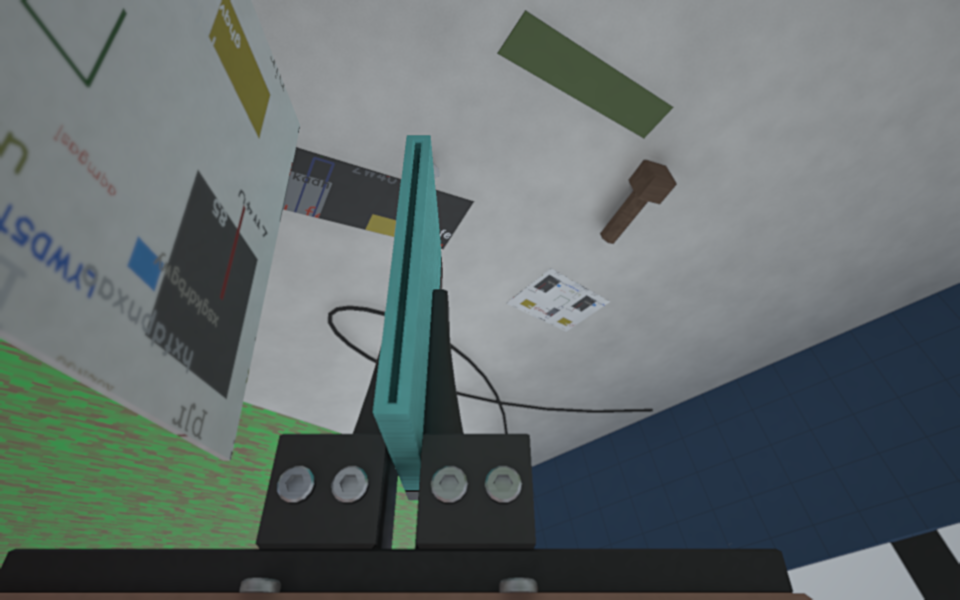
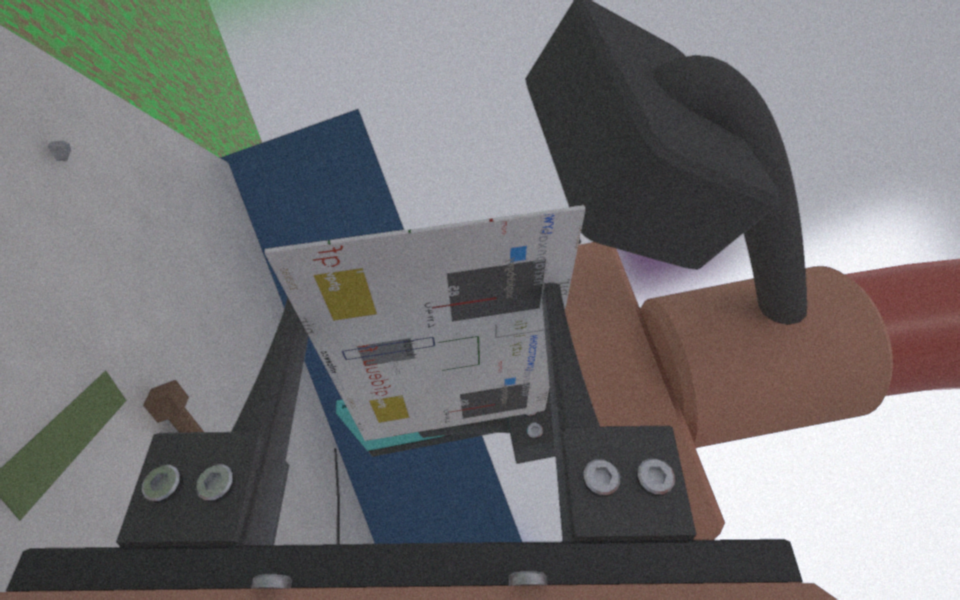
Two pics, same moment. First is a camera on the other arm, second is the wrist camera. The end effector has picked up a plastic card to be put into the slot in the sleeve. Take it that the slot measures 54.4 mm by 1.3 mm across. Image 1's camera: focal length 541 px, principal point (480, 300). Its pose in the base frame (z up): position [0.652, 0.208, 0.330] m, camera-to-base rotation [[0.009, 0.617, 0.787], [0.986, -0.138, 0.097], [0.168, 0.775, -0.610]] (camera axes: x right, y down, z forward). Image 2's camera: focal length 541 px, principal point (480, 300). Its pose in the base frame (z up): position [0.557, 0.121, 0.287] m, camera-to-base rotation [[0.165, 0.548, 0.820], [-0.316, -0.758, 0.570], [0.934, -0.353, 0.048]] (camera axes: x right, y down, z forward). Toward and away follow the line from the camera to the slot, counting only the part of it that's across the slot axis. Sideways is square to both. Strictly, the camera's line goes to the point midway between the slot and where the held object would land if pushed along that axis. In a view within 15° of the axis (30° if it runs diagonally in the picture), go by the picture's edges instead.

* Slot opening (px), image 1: (407, 248)
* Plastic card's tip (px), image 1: (269, 264)
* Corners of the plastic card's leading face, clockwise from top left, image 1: (293, 132), (299, 132), (234, 448), (226, 448)
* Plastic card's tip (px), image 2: (455, 424)
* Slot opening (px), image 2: (422, 390)
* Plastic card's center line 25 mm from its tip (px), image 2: (450, 387)
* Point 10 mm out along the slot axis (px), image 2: (415, 377)
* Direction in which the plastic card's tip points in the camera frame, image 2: [0.02, 0.57, 0.82]
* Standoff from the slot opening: 8.9 mm
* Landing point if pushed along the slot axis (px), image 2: (460, 435)
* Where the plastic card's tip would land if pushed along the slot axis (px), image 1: (287, 300)

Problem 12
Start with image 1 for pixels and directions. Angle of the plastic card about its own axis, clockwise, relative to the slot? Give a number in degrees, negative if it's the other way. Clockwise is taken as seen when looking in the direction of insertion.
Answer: -1

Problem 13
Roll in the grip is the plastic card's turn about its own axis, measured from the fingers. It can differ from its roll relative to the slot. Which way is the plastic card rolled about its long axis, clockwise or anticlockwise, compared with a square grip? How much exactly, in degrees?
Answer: 9° anticlockwise

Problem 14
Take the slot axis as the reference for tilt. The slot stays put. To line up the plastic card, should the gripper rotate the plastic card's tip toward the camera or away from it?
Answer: Rotate the tip 5° toward the camera.

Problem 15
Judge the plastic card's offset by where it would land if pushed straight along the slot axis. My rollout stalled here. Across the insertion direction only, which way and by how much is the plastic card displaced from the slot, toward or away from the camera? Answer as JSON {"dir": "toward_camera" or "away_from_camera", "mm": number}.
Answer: {"dir": "toward_camera", "mm": 3.3}

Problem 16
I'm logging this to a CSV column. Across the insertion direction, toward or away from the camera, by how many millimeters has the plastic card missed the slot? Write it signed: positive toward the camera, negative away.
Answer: 3.3

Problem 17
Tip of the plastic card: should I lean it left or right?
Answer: Left.

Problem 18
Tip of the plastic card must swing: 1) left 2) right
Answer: 1

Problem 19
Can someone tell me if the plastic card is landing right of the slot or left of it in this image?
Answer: It's landing left of it.

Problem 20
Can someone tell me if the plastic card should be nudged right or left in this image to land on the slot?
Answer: It should be nudged right.

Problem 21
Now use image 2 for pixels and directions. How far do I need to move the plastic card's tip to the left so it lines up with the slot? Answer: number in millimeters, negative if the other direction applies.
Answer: 5.5

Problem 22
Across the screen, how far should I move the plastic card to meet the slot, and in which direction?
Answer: 5.5 mm to the left
